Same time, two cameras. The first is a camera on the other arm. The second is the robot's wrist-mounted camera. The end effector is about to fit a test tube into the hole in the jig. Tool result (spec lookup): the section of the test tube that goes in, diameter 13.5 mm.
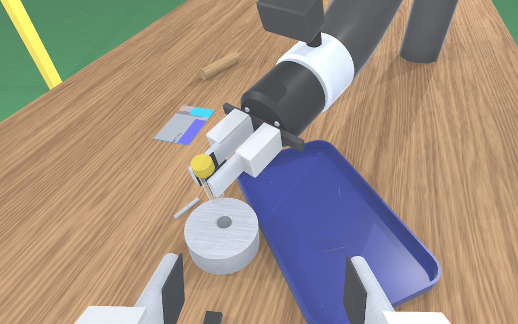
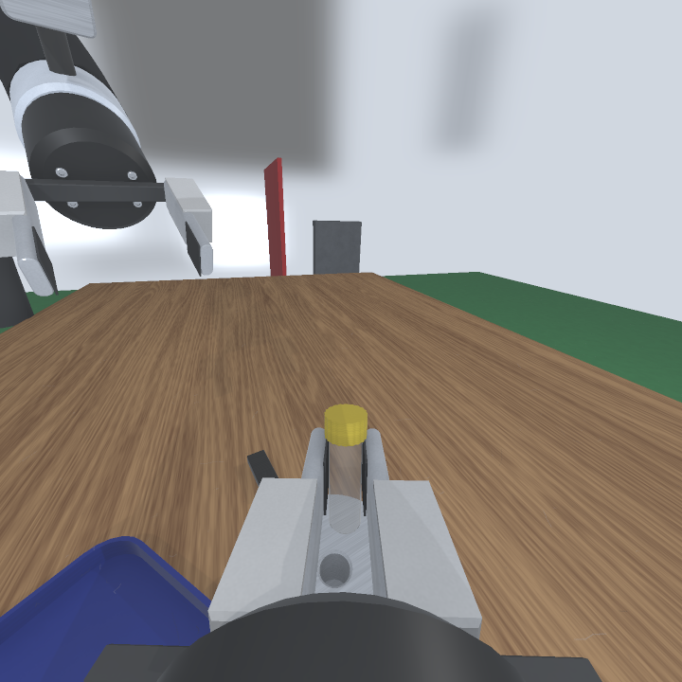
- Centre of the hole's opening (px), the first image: (224, 221)
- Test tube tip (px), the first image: (217, 197)
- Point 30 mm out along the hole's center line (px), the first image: (220, 200)
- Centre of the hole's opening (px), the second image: (334, 567)
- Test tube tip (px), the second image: (344, 522)
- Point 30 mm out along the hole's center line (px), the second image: (336, 524)
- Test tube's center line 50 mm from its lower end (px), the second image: (345, 414)
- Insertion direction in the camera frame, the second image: [-0.03, 0.92, 0.39]
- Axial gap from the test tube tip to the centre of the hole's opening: 31.9 mm
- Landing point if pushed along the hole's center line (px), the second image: (342, 568)
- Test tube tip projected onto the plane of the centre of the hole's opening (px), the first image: (221, 219)

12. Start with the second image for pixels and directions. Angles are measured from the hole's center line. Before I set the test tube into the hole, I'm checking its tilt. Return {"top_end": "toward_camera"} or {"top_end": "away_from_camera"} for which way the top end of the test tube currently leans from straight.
{"top_end": "away_from_camera"}

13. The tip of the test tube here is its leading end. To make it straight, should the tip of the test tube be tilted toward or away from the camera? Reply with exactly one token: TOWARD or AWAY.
AWAY

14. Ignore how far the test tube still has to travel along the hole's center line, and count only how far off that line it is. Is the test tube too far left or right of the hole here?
right

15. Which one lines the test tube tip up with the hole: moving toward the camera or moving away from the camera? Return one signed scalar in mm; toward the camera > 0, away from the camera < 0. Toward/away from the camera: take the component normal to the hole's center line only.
-0.1

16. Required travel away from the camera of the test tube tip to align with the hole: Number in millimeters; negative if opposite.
0.1

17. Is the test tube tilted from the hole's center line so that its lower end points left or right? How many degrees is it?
Right, 2 degrees

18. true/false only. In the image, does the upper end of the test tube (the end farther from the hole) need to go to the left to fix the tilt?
false

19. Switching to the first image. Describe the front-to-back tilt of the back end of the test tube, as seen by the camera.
Leaning toward the camera

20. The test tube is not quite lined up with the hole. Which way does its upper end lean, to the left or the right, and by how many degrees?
To the left, 7°

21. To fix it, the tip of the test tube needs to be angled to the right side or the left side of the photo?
It needs to be angled to the left side.
